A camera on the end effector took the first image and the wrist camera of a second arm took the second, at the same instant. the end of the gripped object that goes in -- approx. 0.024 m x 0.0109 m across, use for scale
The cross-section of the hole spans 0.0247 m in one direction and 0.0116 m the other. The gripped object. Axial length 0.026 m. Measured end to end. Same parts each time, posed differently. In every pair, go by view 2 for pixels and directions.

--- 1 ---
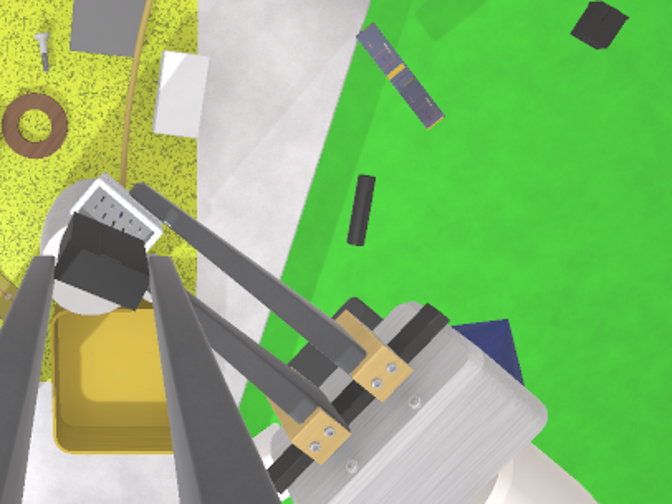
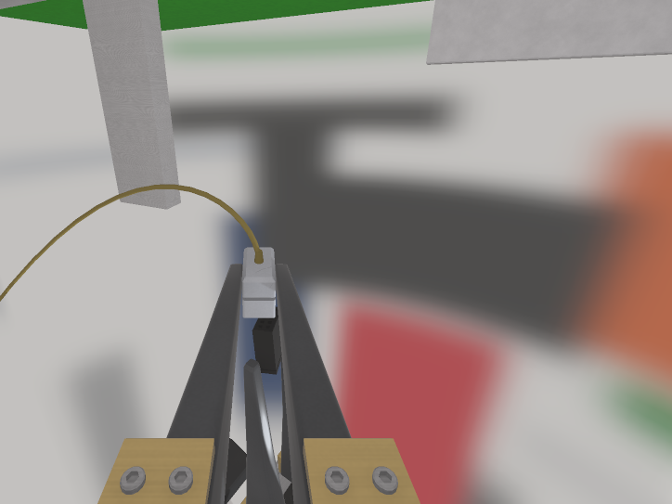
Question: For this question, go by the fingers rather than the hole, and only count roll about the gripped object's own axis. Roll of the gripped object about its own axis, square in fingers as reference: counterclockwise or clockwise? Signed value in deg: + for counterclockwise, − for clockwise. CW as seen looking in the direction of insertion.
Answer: -24

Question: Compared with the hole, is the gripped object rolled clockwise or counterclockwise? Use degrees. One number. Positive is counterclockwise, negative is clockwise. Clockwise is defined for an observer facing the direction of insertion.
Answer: +15

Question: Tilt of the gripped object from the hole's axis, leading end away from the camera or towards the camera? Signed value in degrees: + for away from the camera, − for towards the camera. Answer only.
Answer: +11

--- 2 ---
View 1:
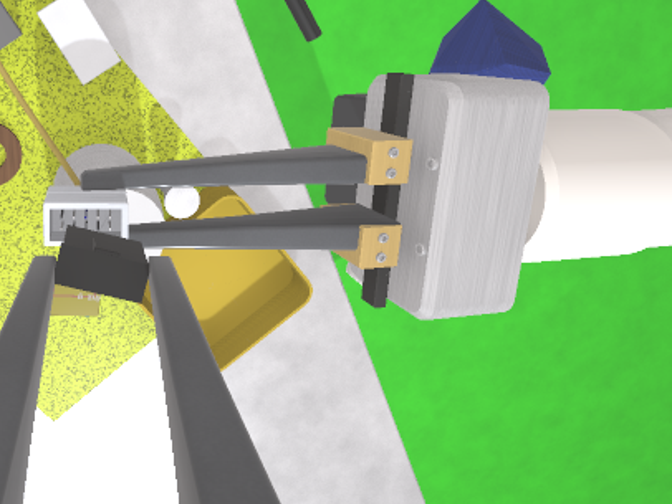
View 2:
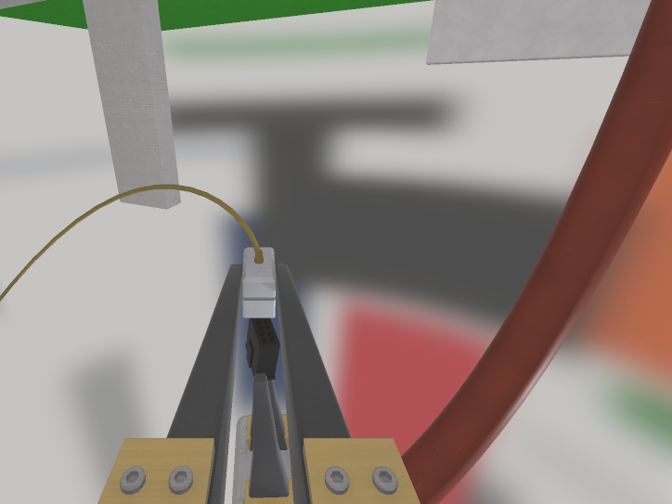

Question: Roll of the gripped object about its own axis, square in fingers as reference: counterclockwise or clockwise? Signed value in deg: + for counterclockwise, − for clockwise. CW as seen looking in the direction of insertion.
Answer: -14

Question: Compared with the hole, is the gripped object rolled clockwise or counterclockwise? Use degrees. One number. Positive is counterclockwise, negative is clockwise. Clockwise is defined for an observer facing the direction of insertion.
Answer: -14

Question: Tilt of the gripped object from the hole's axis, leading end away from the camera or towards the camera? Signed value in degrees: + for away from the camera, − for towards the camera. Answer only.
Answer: +1

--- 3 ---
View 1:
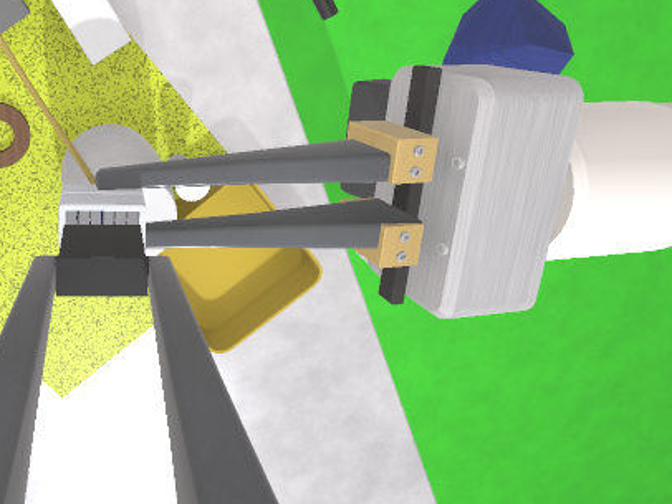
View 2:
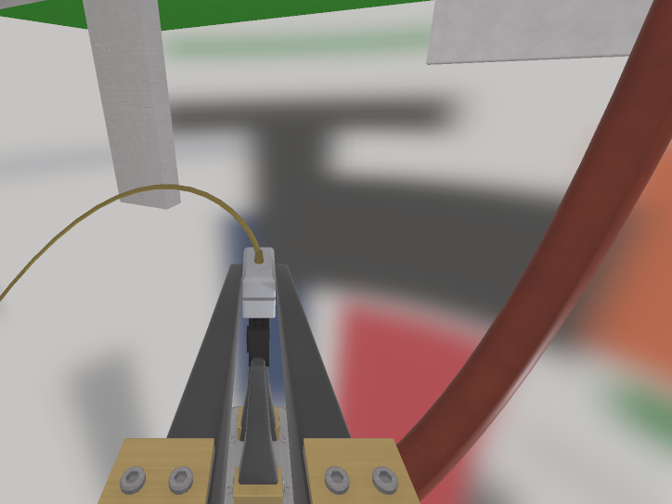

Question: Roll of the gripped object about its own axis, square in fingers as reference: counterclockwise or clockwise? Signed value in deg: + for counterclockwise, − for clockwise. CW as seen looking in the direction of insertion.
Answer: 0

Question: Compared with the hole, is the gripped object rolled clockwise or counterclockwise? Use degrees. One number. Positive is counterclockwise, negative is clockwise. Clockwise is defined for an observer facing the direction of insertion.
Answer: 0

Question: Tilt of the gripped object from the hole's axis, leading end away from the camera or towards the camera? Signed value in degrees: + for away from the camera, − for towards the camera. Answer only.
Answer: 0

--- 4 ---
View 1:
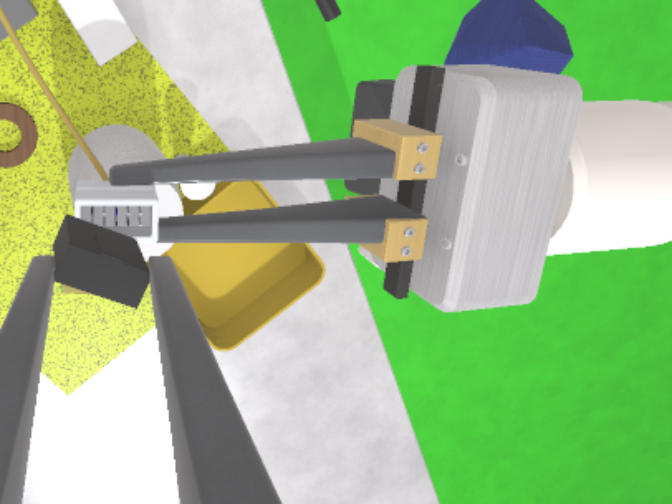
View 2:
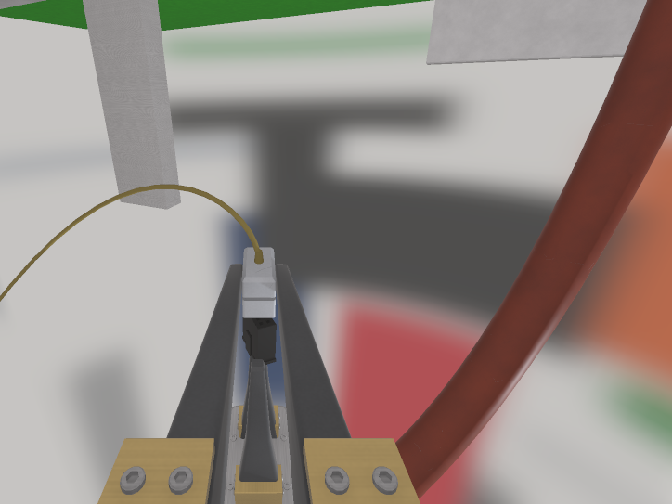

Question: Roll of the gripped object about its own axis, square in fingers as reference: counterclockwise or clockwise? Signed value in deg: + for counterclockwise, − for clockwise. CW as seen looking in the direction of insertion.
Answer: -23

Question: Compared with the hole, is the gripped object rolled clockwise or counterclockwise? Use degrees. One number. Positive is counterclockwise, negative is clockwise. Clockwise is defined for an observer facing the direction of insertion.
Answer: -23

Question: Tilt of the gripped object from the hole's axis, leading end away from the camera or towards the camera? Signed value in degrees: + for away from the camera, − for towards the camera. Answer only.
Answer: +6
